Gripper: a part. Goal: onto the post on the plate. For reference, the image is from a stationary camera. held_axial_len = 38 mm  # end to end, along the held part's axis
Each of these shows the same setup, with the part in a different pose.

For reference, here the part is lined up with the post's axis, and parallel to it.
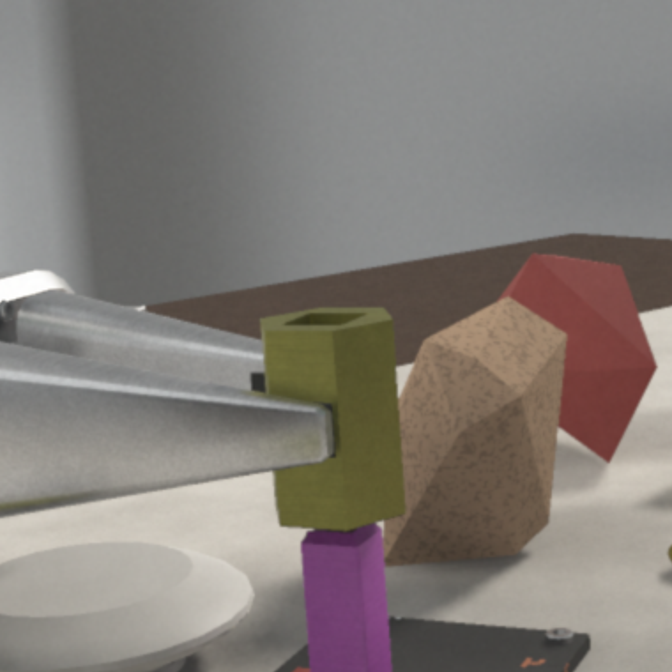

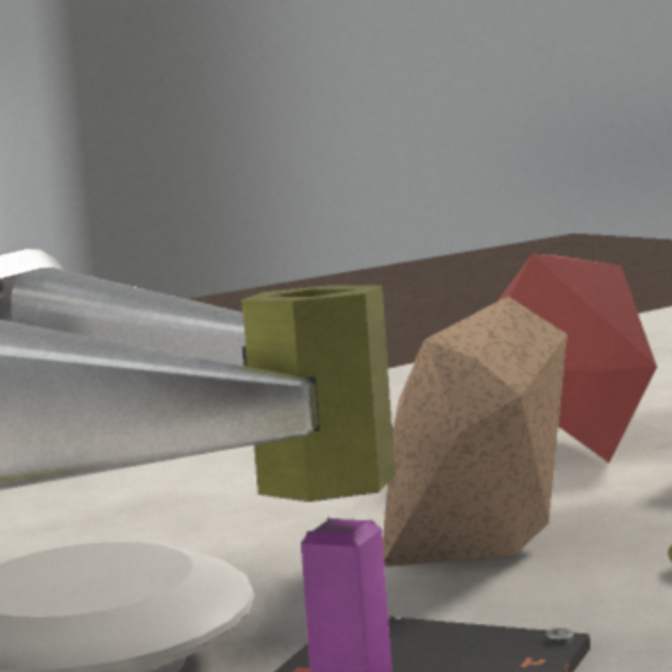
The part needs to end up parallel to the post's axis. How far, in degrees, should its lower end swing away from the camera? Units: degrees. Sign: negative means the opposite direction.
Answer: 3.3

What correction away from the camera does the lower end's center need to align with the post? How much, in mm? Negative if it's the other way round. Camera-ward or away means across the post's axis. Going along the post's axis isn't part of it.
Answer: -1

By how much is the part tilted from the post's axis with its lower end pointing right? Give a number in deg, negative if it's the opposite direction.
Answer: 0.2
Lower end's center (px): (327, 486)
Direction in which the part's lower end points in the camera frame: [0.07, 0.99, 0.09]
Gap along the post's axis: 8 mm
